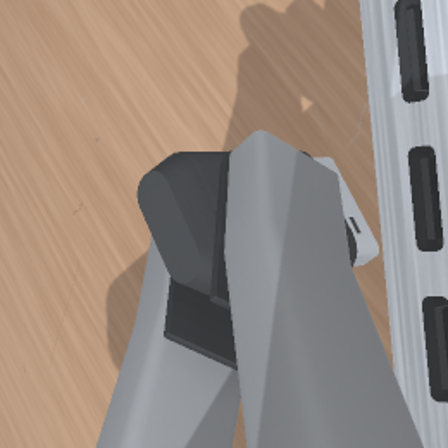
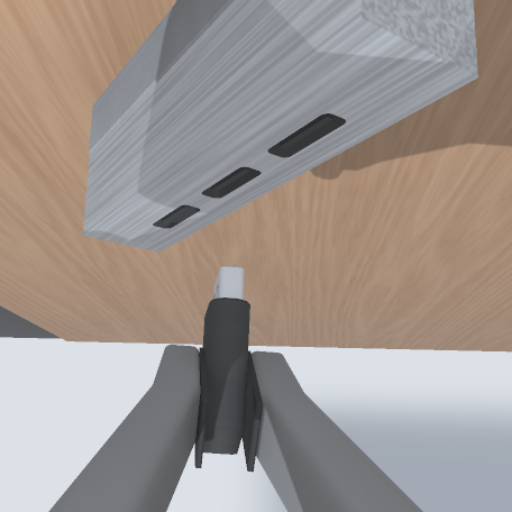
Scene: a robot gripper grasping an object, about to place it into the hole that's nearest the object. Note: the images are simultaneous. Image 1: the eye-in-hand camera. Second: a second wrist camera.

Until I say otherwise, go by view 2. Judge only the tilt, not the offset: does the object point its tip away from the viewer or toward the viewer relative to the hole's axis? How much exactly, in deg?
1° away

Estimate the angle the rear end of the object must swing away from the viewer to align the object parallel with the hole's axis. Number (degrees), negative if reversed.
+1

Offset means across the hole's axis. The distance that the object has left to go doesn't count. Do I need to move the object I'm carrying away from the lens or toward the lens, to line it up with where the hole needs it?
I need to move it away from the lens.
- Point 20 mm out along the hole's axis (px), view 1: x=364, y=203

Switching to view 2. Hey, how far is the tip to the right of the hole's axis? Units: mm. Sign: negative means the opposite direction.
+0.4
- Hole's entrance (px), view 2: x=230, y=183

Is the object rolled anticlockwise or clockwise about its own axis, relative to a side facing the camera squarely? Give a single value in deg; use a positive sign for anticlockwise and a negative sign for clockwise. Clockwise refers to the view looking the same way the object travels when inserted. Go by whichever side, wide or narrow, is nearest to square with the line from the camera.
-6
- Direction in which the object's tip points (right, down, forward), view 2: [0.07, -0.97, 0.23]
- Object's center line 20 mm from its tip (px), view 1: x=271, y=217
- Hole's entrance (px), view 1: x=425, y=198
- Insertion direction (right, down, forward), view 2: [0.05, -0.97, 0.22]
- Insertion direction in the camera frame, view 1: [0.69, -0.04, 0.72]
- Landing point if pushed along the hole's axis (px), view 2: x=231, y=182
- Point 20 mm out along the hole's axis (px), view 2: x=227, y=256
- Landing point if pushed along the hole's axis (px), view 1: x=426, y=203

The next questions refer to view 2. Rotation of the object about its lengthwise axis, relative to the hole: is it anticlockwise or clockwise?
Anticlockwise
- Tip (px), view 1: x=345, y=210
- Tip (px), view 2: x=228, y=278
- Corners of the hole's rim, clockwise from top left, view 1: x=407, y=148, x=434, y=144, x=444, y=250, x=416, y=252
